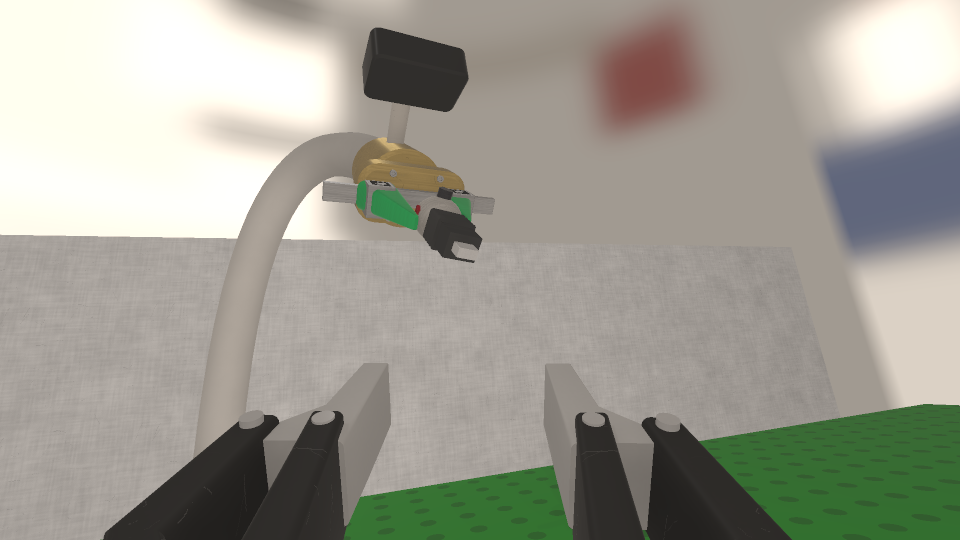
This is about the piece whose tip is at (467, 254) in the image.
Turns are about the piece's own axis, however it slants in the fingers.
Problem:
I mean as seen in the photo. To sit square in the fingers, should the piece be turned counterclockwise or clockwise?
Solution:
Counterclockwise

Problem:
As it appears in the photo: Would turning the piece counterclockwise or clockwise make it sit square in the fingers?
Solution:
Counterclockwise

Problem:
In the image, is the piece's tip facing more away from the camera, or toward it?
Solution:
Toward
